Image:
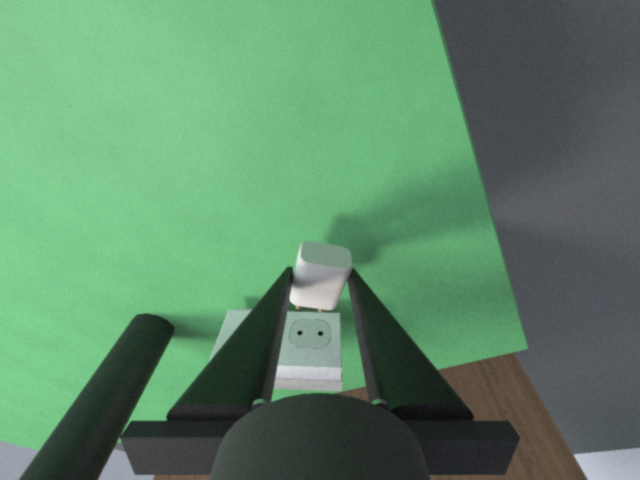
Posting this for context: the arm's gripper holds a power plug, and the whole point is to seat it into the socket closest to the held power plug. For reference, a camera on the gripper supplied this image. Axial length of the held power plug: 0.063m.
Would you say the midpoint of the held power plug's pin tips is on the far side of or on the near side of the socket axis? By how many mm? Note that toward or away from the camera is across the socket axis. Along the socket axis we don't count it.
0.1 mm to the far side
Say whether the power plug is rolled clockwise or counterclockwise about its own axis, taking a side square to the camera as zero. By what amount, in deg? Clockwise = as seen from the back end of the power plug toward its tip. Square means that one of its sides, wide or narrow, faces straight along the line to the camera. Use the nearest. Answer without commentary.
12.7 degrees counterclockwise
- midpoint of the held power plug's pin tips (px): [309, 308]
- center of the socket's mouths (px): [310, 333]
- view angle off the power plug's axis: 37.7 degrees
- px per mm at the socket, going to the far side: 1.0
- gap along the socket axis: 35.4 mm
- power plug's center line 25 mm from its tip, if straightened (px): [308, 288]
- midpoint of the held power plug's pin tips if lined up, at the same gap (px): [309, 308]
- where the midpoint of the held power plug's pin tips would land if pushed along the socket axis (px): [310, 333]
